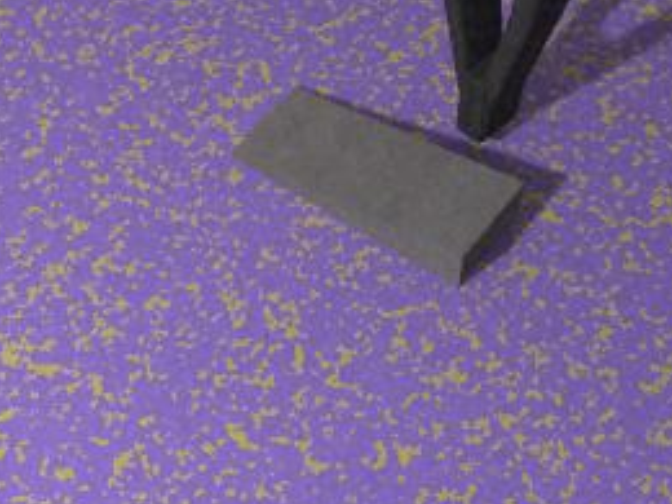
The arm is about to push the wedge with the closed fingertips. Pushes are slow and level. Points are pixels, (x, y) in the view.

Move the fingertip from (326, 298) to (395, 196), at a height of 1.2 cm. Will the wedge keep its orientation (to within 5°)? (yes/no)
yes

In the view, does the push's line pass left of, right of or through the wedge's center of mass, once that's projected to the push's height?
Through it

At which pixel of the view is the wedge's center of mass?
(401, 190)

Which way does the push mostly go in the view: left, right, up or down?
up
